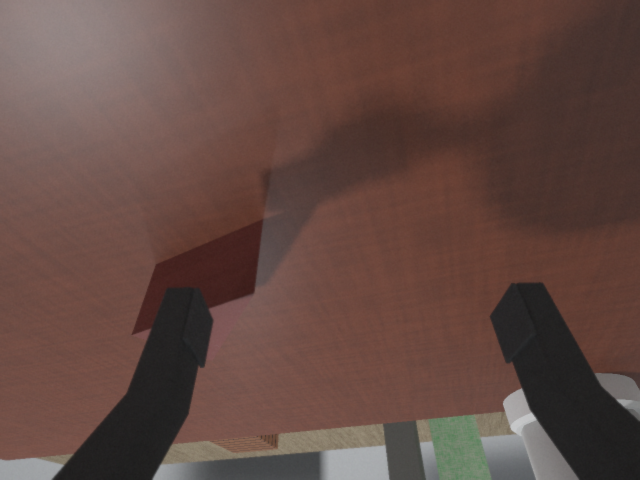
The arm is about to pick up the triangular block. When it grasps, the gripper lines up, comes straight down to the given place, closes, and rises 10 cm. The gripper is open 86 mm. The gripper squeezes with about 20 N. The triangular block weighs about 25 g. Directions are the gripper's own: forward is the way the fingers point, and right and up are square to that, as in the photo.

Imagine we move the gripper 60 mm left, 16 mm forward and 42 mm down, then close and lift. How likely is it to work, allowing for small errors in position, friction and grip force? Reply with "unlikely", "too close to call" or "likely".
too close to call
